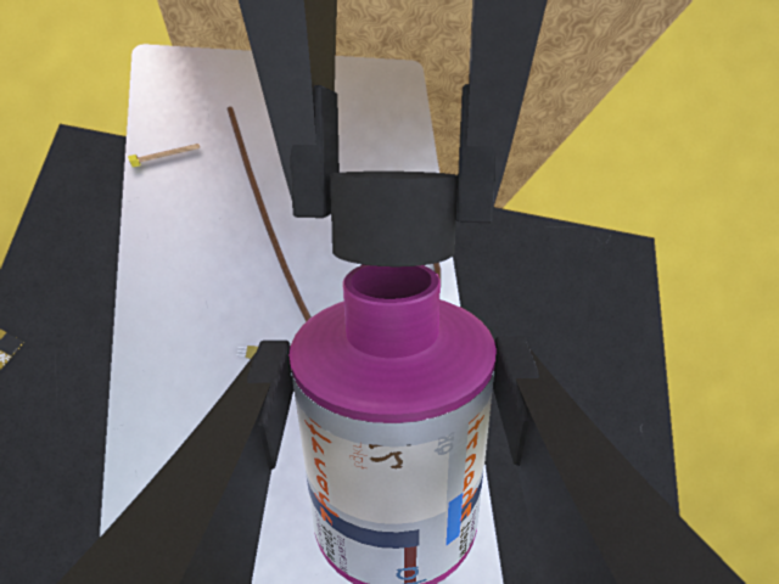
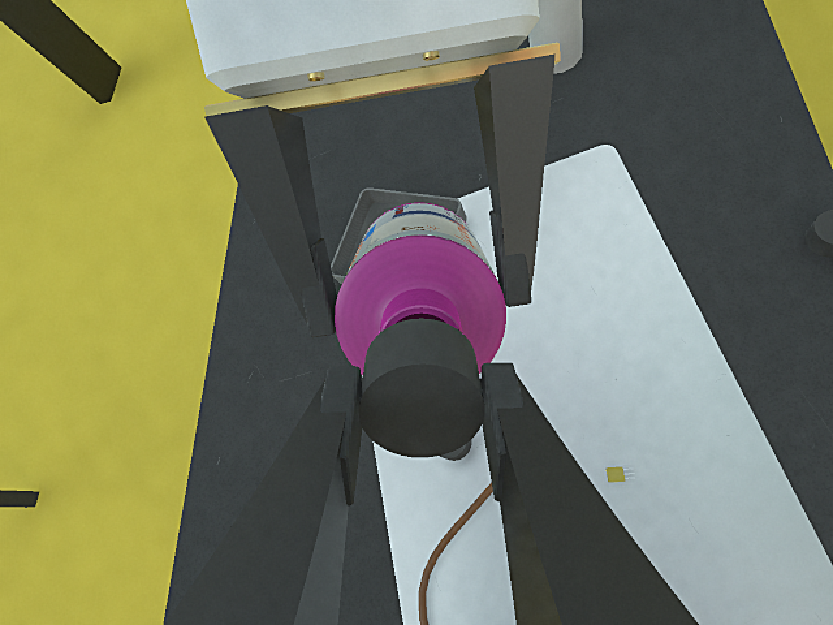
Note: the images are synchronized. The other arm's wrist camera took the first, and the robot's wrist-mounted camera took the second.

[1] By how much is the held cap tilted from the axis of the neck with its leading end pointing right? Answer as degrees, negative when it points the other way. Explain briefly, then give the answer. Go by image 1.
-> Leading end at x=393, y=251
20 mm back along its center line: x=394, y=180
If it were straight, that would be at x=392, y=183
The difference has a component of 1.8 px right
At about 3.69 px/mm, that's 1.8 / 3.69 = 0.5 mm
Its tail end leans asin(0.5 / 20) = 1° that way, so its leading end points left
Final answer: -1
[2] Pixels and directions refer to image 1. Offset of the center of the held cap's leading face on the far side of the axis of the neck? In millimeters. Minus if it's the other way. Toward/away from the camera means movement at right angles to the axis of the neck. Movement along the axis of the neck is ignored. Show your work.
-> Image 1: leading end at x=393, y=251, neck at x=391, y=279
Image 2: leading end at x=420, y=364, neck at x=421, y=346
Let g be the gap along the axis, d the offset away from image 1's camera, and s the offset to the right in image 1
s ≈ 0.6 mm
In image 1 it looks 7.8 mm out along the axis: 0.89 g + 0.46 d = 7.8
In image 2 it looks 5.6 mm out along the axis: 0.42 g + 0.9 d + 0.13 s = 5.6
Solving: g = 7.4 mm, d = 2.7 mm
Final answer: +2.7
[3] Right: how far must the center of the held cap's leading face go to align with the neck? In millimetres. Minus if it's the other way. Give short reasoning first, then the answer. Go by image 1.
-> Leading end at x=393, y=251, neck at x=391, y=279
Gap along the axis ≈ 7.5 mm
Pushed straight on, it lands at x=393, y=275
Its miss has a component of 2.2 px right
Scale that way ≈ 3.43 px/mm
Offset = 2.2 / 3.43 = 0.6 mm
Final answer: -0.6
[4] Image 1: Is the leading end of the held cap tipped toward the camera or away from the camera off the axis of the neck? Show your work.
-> If it were straight, the held cap would be seen about 66° from end-on
It's seen about 77° from end-on
Its tail end leans 77 - 66 = 11° away from the camera, so its leading end points toward the camera
Final answer: toward
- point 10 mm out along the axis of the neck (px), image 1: x=390, y=247
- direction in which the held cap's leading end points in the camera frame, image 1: [-0.01, 0.96, 0.28]
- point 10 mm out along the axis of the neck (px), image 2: x=421, y=360
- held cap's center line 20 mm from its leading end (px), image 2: x=421, y=409
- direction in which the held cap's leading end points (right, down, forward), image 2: [-0.02, -0.51, 0.86]
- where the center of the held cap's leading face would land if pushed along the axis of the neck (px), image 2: x=420, y=354
